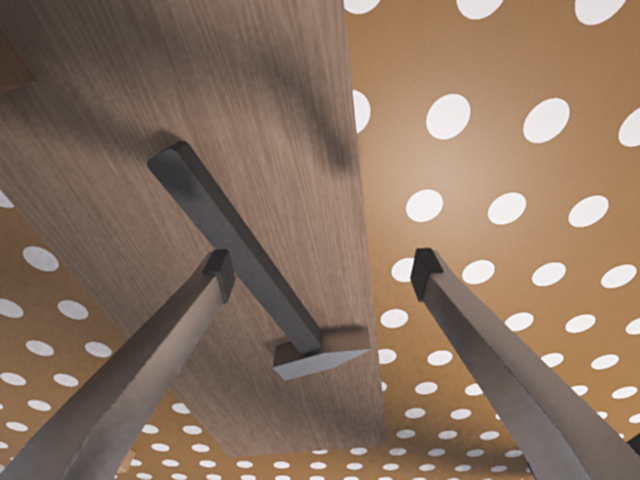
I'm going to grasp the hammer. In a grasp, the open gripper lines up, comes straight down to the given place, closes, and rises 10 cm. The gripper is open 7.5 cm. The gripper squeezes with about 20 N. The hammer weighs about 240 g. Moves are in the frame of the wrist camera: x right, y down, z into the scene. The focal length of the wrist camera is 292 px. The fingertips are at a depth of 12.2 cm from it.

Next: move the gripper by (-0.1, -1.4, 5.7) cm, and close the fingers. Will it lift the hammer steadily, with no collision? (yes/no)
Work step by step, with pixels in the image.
Open fingertips: (259, 234) and (381, 233)
Their height above the table: 0.6 cm
Way in: a finger hits the hammer at (248, 253).
Answer: no

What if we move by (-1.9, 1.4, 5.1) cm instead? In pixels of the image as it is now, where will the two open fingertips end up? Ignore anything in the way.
(227, 281) and (353, 280)

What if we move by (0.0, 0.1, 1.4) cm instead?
(241, 265) and (402, 264)

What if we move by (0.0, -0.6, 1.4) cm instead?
(241, 249) and (402, 248)

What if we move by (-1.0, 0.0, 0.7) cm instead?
(215, 263) and (385, 262)

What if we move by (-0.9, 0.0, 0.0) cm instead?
(211, 264) and (390, 263)

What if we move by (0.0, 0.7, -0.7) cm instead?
(227, 284) and (418, 282)

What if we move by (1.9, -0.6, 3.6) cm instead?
(288, 247) and (426, 246)
